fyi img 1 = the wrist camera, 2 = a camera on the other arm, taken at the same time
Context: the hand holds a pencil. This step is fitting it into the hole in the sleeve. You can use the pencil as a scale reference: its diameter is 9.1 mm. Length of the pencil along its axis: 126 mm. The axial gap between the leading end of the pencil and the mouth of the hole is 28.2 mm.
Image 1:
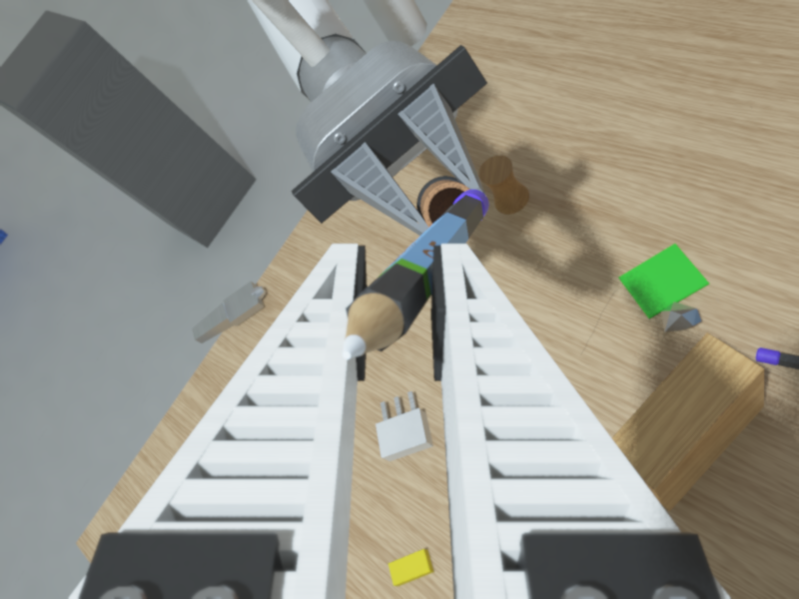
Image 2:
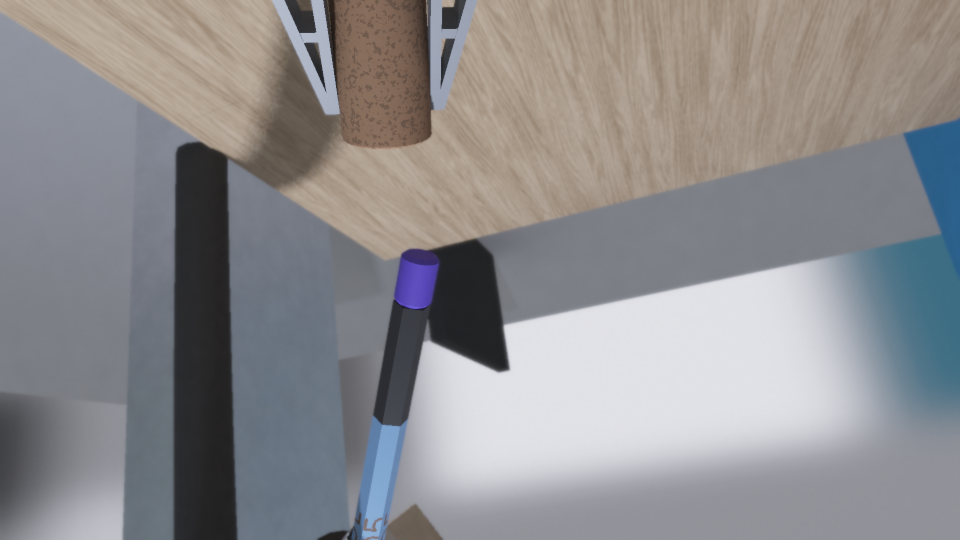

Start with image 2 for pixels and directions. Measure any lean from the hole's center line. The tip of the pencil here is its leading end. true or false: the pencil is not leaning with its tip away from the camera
false
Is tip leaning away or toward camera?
away
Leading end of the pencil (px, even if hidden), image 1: (473, 204)
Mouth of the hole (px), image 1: (451, 210)
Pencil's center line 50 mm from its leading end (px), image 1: (447, 235)
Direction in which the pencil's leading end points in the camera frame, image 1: [0.22, -0.28, 0.93]
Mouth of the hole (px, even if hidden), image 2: (387, 136)
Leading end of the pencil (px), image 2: (420, 254)
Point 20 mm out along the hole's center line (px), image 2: (393, 222)
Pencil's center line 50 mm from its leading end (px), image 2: (387, 432)
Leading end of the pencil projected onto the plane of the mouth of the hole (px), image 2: (414, 135)
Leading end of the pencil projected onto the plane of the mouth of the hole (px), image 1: (464, 199)
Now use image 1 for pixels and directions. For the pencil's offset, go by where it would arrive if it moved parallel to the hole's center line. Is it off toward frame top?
Yes
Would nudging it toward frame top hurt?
Yes
